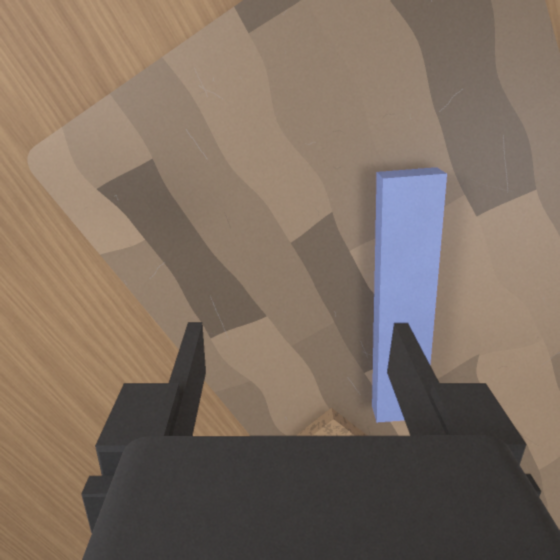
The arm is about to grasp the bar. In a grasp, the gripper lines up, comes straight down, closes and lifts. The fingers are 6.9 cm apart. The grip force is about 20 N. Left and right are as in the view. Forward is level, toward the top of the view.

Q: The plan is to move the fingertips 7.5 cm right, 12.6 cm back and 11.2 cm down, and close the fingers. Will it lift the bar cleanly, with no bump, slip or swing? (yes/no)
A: yes
